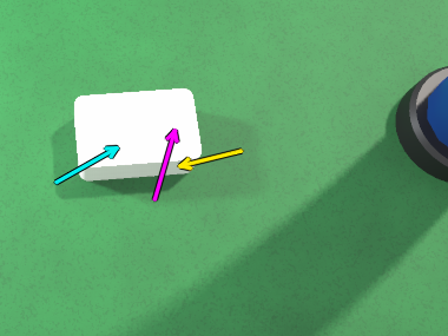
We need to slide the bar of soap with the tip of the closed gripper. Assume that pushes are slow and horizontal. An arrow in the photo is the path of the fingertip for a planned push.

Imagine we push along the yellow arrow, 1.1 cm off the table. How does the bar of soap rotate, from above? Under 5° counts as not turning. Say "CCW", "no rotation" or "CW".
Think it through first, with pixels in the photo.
The push goes from (241, 150) to (180, 165).
In the photo, it goes mostly left.
The center of mass is at (135, 135).
The push's line passes below the center of mass.
Pushing left, below the center of mass, turns it clockwise.
Answer: CW
